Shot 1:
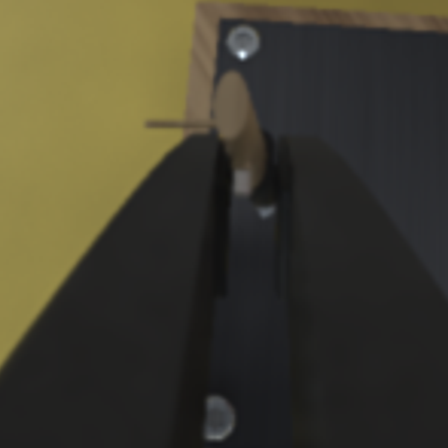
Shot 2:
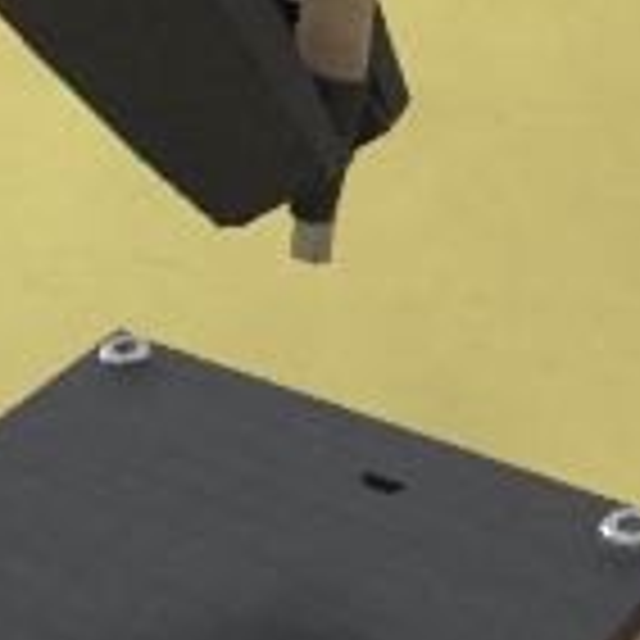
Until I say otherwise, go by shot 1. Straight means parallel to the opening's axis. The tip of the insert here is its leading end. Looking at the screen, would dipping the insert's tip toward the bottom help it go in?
No

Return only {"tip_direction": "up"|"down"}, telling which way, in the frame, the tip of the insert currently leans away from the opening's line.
{"tip_direction": "down"}

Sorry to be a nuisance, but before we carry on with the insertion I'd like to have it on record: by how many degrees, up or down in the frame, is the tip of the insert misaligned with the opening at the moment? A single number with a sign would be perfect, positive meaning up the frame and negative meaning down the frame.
-5.0°

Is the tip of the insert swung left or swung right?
It's swung right.

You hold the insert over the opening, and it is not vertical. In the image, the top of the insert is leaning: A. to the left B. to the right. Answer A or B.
A

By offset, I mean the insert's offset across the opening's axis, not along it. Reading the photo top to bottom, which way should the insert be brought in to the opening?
Toward the top
